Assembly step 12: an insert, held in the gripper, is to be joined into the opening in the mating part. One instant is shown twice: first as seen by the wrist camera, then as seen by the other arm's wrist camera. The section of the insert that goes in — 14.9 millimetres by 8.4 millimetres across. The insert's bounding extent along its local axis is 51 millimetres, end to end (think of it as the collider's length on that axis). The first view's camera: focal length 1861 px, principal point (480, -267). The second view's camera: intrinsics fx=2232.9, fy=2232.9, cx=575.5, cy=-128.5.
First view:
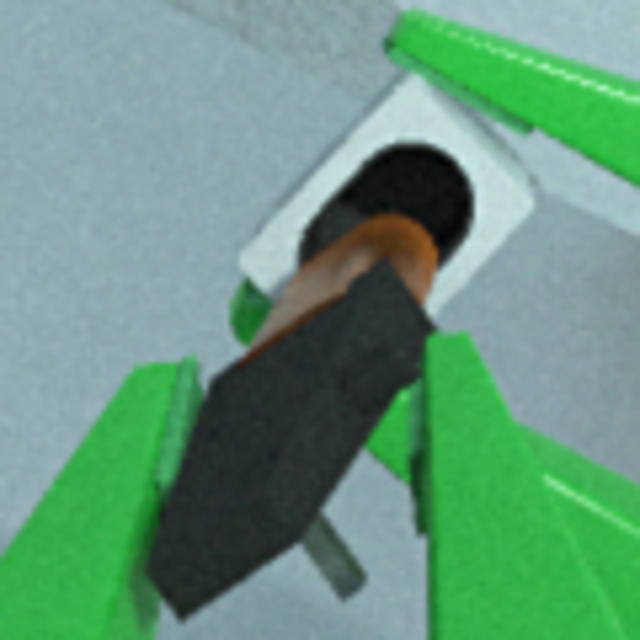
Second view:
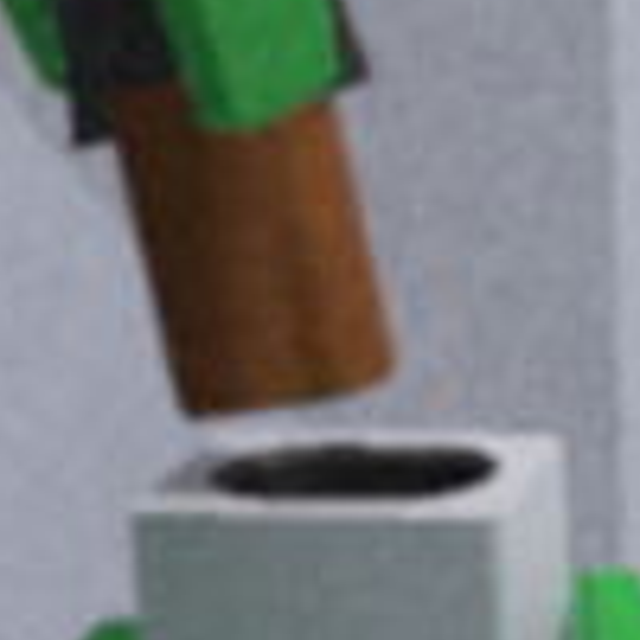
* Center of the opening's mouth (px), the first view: (386, 232)
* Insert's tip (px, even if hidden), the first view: (363, 279)
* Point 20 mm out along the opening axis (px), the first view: (376, 276)
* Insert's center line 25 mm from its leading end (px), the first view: (305, 392)
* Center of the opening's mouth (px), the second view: (353, 471)
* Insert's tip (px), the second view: (289, 393)
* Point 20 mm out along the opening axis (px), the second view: (336, 150)
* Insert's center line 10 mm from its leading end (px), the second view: (251, 236)
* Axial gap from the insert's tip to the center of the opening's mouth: 5.1 mm
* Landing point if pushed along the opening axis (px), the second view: (293, 475)
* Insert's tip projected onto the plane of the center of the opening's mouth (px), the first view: (366, 268)

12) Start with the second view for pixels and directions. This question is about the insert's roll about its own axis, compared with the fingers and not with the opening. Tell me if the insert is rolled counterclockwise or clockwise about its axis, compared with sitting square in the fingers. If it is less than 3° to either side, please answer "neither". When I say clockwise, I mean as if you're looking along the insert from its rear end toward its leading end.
Counterclockwise

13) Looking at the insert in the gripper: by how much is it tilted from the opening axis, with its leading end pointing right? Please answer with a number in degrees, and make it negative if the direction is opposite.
10.1

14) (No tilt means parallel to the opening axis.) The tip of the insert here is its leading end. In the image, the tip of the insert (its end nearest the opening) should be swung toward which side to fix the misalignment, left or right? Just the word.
left

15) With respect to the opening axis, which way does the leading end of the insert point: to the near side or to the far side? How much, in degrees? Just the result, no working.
3.3° to the near side

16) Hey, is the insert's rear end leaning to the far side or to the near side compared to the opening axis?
Far side

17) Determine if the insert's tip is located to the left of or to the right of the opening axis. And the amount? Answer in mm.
3.7 mm left

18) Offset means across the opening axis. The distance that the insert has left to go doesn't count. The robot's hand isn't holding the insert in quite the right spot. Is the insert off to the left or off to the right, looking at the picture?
It's off to the left.

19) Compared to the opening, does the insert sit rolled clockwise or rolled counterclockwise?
Clockwise

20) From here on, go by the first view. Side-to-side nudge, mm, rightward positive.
1.8 mm

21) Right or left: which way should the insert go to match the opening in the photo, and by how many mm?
Right, 1.8 mm
